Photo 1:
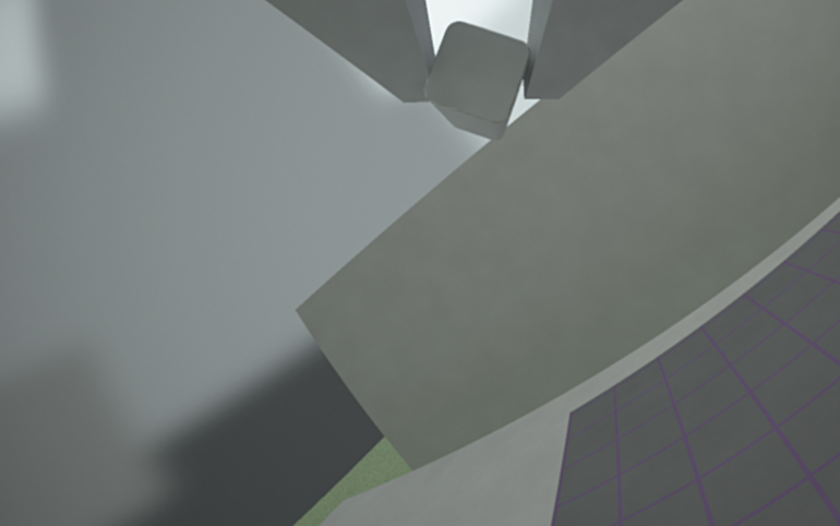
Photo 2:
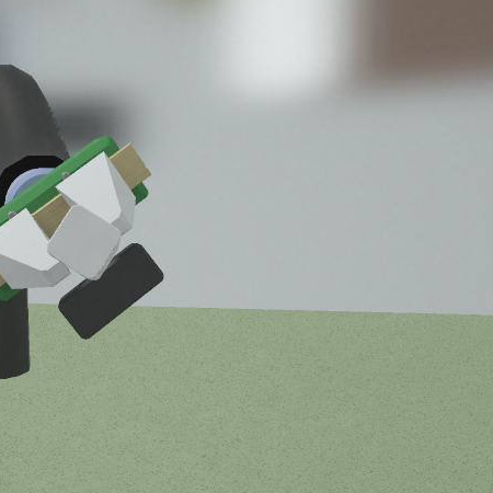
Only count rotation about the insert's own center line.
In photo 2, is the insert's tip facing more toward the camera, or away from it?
Toward
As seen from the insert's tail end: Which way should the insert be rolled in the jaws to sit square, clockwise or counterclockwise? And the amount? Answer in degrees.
Counterclockwise, 21 degrees
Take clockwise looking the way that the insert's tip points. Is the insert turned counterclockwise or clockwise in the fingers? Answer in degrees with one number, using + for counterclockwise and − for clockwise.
-21
